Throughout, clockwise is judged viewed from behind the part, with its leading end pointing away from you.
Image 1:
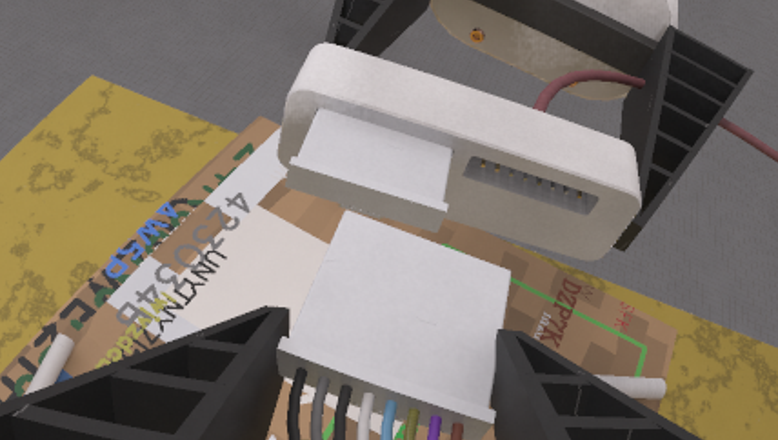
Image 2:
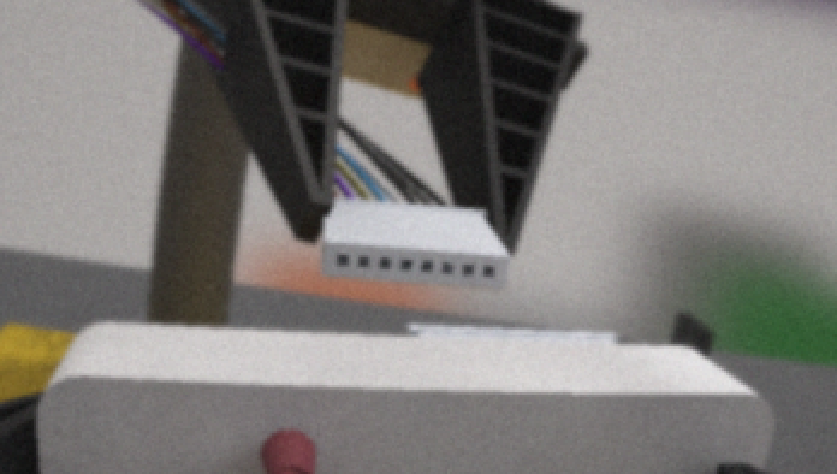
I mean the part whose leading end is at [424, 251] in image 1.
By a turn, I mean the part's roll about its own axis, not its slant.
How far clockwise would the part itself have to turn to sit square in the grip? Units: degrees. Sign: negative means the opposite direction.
-11
